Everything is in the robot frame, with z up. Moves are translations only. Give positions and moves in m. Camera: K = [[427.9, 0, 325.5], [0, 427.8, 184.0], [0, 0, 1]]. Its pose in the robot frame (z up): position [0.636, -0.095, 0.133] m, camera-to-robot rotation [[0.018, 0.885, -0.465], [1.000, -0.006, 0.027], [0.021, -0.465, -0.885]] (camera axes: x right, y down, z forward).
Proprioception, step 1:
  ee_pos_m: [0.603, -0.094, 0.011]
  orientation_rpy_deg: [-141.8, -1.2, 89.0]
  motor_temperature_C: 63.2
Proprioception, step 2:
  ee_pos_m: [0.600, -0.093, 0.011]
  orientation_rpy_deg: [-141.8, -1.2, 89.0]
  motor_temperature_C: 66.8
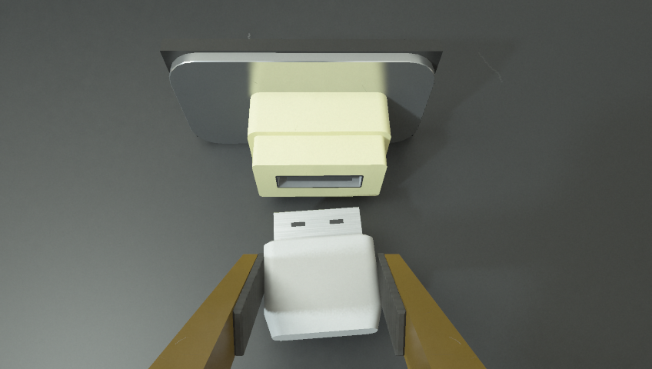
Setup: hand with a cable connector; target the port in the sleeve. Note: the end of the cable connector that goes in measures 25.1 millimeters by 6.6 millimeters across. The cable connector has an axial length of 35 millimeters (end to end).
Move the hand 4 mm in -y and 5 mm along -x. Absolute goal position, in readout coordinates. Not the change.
[0.595, -0.097, 0.011]
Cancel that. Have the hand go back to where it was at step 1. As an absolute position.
[0.603, -0.094, 0.011]
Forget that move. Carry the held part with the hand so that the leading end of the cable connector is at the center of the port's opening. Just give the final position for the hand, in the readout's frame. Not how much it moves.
[0.590, -0.092, 0.013]
